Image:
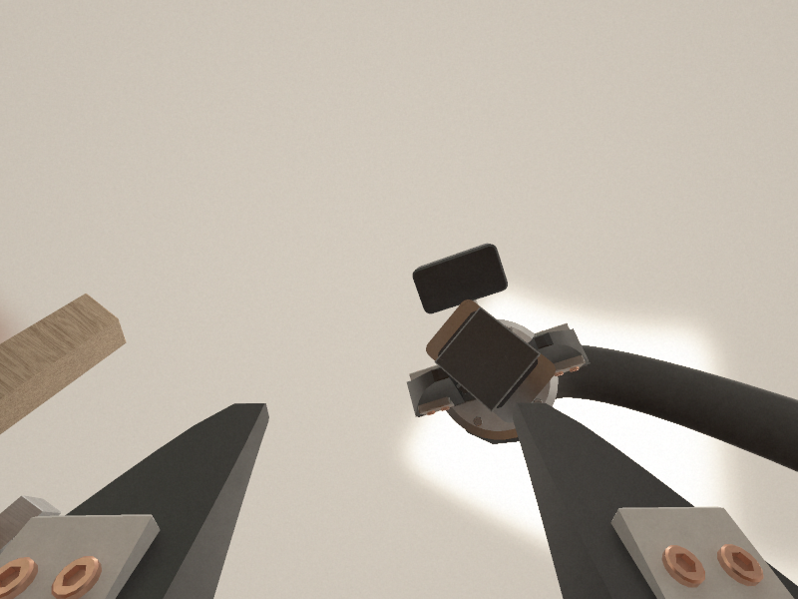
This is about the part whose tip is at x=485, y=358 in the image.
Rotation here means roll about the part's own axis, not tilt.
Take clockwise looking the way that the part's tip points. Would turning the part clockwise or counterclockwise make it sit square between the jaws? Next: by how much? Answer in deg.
Counterclockwise, 32 degrees

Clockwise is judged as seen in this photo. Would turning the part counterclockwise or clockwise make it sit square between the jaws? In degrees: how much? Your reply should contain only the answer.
Clockwise, 32 degrees
